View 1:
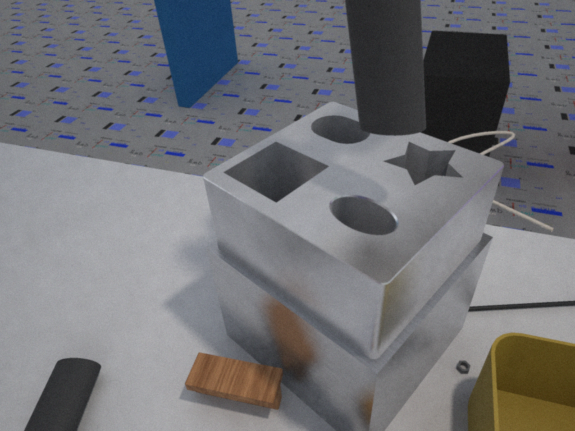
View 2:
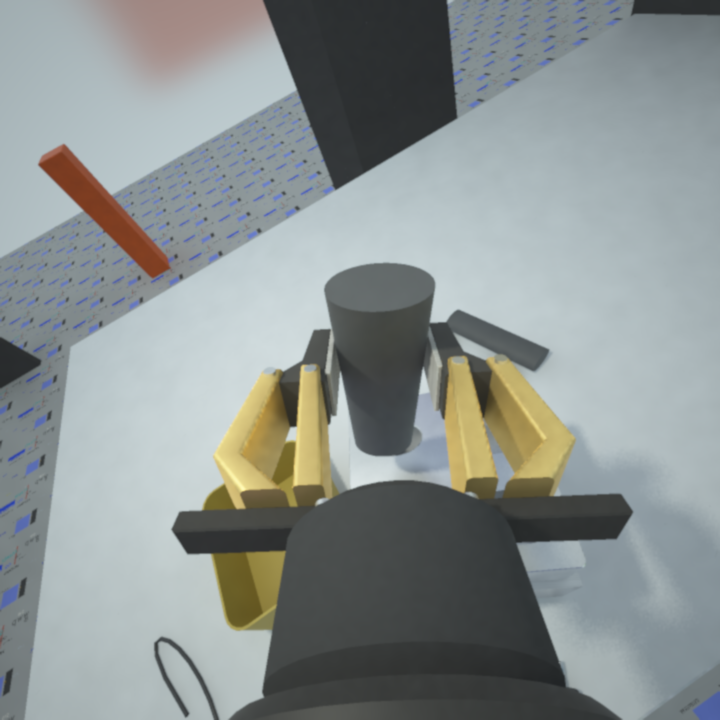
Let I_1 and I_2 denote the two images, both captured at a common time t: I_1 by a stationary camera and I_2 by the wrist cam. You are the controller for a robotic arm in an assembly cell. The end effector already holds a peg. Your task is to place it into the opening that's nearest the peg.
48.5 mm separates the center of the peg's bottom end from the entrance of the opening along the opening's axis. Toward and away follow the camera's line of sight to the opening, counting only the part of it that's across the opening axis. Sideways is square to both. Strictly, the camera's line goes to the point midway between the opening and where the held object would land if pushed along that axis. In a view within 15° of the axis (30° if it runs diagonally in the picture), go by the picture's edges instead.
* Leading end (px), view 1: x=391, y=126
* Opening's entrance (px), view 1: x=362, y=213
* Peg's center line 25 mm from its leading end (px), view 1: x=387, y=81
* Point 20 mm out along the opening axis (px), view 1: x=364, y=186
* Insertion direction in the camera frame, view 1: [0.05, 0.76, 0.65]
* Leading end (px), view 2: x=383, y=439
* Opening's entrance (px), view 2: x=395, y=438
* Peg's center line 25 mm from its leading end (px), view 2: x=382, y=425
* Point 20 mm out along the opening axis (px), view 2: x=390, y=428
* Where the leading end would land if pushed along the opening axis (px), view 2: x=398, y=463
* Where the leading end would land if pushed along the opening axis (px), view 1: x=383, y=196
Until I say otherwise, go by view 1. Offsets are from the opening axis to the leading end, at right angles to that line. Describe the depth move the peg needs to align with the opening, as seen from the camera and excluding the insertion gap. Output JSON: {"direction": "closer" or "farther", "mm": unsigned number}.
{"direction": "closer", "mm": 18.0}
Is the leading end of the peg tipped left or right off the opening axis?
Right
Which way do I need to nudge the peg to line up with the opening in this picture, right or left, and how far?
Left, 11.4 mm
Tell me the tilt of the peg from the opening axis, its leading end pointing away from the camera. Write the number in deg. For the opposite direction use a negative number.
-10
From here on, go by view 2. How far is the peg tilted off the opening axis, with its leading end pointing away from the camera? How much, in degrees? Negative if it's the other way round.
9
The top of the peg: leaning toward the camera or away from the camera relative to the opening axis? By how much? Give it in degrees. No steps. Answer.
Toward, 9°
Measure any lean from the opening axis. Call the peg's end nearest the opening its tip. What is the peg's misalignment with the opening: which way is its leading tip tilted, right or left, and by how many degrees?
Left, 11 degrees
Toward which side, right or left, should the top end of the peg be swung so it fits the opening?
left
